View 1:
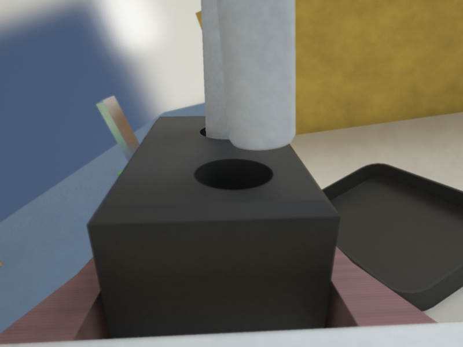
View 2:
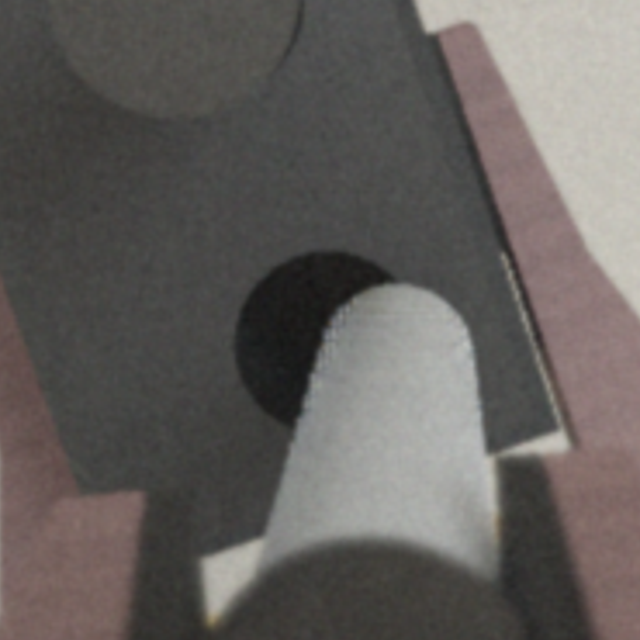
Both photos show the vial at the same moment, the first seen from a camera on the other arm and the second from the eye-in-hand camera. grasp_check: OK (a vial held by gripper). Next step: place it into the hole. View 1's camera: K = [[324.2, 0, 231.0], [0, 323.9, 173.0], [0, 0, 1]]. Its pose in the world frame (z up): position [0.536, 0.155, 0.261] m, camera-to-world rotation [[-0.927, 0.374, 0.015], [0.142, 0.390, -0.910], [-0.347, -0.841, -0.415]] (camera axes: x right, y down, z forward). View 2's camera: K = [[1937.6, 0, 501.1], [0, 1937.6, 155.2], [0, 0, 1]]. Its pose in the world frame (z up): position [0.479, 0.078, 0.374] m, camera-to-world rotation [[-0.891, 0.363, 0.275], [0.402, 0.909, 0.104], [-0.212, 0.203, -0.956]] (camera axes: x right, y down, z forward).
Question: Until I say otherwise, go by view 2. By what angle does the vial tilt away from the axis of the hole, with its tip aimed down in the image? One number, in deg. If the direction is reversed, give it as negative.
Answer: -1.0
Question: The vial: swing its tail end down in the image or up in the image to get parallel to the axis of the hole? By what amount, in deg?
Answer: up, 1.0°
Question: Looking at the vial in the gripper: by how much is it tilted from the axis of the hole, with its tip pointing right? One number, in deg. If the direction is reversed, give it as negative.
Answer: 4.0
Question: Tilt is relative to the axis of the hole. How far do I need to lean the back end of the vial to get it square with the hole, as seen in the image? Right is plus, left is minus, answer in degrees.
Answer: 4.0°
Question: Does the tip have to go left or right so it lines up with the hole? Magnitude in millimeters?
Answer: left, 5.0 mm
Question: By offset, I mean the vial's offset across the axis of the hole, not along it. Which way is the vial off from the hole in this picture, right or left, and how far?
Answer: Right, 5.0 mm
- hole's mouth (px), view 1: (233, 172)
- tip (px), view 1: (261, 140)
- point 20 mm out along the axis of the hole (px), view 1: (233, 56)
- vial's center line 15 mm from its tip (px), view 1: (257, 45)
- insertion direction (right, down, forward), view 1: [0.01, 0.92, 0.39]
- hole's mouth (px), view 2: (327, 343)
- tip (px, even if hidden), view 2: (397, 357)
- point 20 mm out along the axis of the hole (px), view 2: (332, 391)
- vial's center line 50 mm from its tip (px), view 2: (380, 552)
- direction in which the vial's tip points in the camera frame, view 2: [-0.04, -0.08, 1.00]
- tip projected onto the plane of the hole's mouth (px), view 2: (392, 343)
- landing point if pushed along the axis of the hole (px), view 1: (260, 175)
